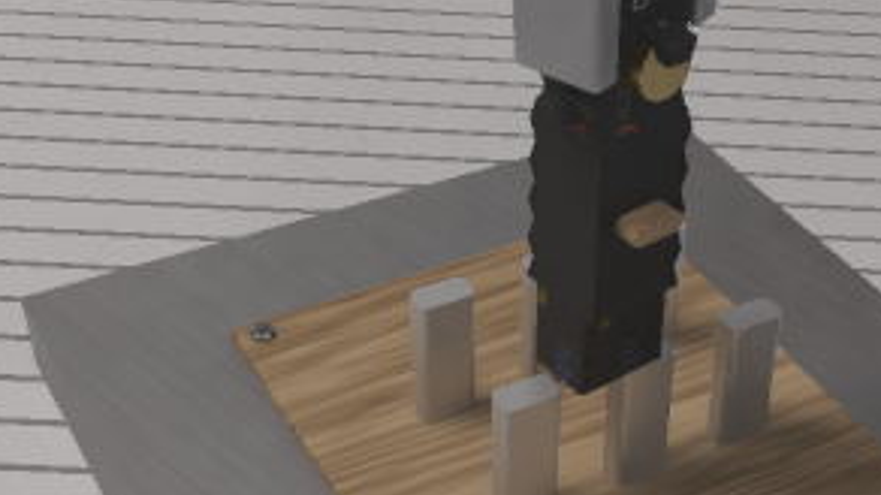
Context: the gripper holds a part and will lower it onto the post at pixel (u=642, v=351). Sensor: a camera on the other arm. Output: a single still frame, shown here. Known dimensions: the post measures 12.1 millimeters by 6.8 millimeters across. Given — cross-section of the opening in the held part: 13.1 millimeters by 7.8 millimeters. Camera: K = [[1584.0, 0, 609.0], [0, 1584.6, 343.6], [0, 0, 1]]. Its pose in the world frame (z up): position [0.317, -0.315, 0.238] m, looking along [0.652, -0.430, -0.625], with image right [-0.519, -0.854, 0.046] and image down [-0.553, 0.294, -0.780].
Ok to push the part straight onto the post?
Not yet. Turn the part 8° clockwise, as seen from its back end. Move the part 8 mm to the right and 5 mm away from the viewer. Then push it straight on.

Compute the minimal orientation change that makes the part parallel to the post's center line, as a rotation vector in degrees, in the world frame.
[0, 0, 0]

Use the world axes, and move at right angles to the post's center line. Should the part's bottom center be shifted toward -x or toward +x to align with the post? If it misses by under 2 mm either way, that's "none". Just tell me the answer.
none

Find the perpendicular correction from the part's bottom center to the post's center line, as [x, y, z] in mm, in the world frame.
[-0.8, -9.3, 0.0]

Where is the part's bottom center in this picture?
(598, 358)

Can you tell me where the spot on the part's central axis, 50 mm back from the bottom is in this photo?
(610, 123)

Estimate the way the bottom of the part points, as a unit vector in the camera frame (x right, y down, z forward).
[-0.05, 0.78, 0.62]

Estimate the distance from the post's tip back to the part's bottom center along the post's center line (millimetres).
1 mm

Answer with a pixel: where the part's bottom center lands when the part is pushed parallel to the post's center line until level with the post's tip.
(597, 364)

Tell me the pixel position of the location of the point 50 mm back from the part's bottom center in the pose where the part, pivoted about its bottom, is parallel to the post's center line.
(610, 123)

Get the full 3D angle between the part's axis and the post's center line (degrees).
0°
